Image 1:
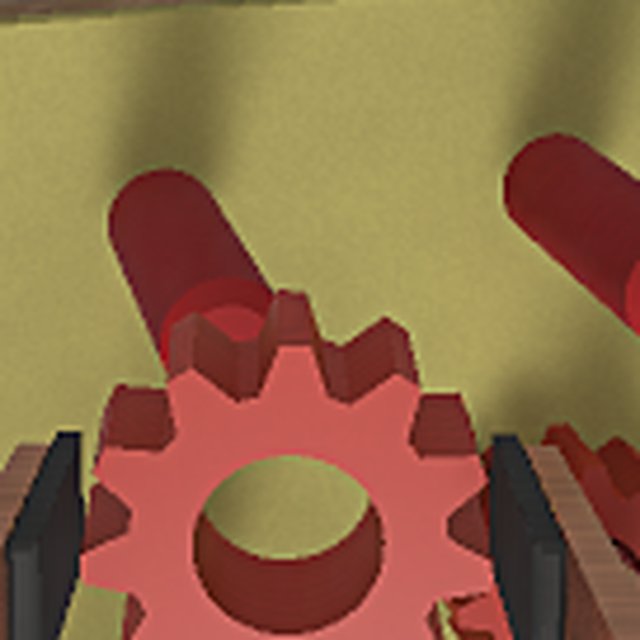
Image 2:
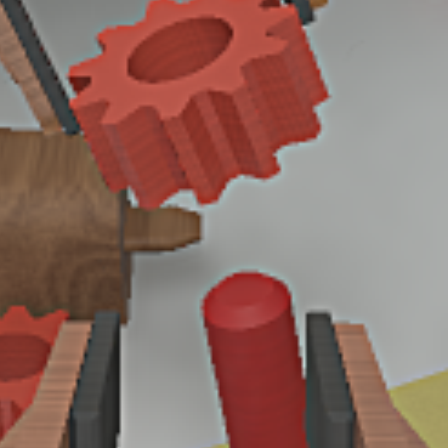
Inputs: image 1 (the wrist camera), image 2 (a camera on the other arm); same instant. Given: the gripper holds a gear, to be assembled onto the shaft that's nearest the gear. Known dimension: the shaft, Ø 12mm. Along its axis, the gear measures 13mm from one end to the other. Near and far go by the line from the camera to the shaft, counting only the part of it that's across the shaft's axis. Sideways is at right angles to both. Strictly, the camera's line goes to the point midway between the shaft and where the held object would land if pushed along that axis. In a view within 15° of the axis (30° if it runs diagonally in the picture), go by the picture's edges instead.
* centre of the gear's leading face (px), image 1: (285, 476)
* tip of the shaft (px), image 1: (229, 348)
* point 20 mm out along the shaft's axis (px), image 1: (273, 432)
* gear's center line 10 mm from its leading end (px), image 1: (287, 529)
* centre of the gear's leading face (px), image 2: (215, 133)
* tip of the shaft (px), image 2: (243, 289)
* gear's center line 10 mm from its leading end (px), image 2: (187, 68)
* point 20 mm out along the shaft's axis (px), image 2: (219, 162)
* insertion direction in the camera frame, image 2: [0.15, 0.86, 0.49]
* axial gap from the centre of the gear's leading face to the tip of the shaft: 25.2 mm
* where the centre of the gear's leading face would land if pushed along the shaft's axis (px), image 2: (245, 295)
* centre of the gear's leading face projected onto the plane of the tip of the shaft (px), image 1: (228, 365)

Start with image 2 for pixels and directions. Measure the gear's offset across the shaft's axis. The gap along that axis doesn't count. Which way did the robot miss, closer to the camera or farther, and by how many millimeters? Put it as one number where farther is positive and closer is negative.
-1.6 mm

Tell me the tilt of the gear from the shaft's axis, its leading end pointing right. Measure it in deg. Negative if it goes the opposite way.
+10.5

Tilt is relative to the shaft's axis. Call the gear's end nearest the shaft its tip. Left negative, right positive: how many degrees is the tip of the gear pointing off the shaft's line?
10.5°

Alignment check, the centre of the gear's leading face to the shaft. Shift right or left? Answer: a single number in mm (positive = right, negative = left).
-0.1

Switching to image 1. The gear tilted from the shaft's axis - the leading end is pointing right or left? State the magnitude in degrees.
right, 9.2°

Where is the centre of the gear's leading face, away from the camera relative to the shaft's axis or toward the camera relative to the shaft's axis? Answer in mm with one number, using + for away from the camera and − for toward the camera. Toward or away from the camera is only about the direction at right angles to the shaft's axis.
+1.3
